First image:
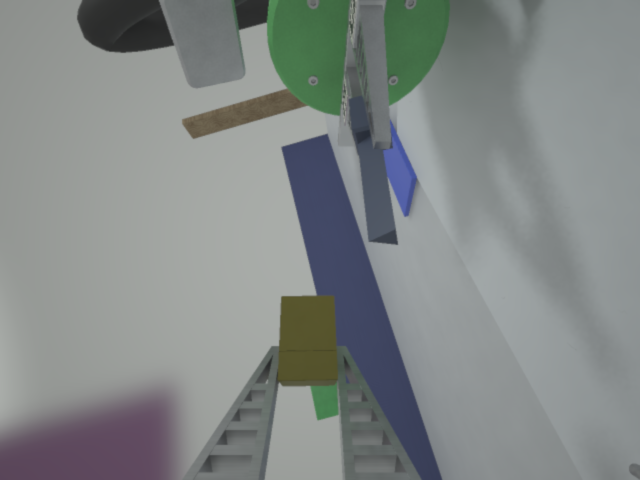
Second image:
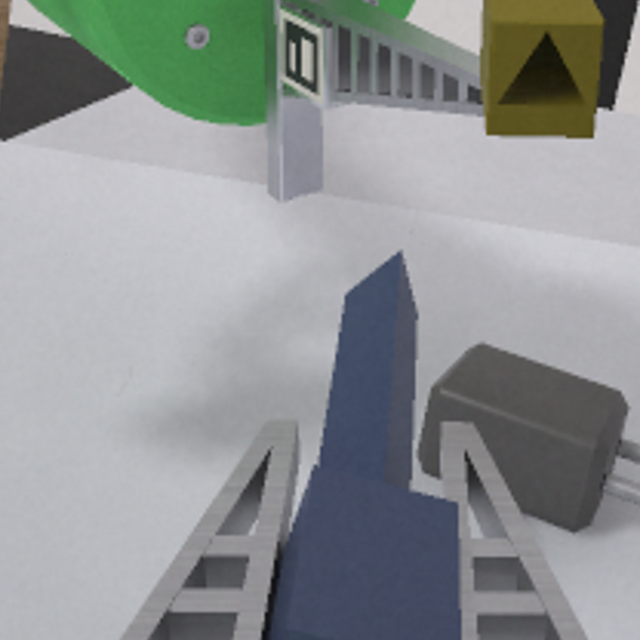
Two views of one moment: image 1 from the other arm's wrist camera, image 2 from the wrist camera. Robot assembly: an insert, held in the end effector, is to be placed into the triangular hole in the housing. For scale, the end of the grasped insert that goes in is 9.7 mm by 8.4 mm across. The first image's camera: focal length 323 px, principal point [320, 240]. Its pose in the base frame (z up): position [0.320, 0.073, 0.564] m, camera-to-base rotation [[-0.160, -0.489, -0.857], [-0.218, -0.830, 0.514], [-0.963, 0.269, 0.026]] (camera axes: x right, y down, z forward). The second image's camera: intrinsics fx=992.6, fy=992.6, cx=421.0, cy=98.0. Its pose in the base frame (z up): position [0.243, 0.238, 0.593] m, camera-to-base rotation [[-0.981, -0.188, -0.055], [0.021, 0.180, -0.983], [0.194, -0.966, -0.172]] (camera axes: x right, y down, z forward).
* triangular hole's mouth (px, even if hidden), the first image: [308, 302]
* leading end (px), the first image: [387, 238]
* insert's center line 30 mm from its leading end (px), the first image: [376, 162]
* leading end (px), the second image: [388, 285]
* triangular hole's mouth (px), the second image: [544, 81]
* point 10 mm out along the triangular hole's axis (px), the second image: [552, 110]
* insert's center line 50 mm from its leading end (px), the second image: [357, 625]
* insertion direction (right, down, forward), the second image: [0.02, -0.37, 0.93]
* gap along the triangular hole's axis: 12 mm
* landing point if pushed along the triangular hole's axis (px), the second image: [392, 236]
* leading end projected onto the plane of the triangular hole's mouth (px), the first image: [393, 278]
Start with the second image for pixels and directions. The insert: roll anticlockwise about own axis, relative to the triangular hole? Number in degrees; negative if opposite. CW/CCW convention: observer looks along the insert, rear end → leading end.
-17
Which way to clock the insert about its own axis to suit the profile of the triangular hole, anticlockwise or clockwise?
anticlockwise
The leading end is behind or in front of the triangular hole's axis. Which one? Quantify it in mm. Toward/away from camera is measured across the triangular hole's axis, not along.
behind, 22 mm
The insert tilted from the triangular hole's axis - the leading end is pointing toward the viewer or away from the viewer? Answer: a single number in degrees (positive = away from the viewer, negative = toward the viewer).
0
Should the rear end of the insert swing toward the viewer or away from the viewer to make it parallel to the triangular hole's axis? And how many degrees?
0 degrees
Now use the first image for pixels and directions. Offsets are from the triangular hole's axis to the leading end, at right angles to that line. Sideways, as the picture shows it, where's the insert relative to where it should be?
Too far right
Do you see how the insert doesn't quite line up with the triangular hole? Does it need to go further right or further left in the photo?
It needs to go further left.
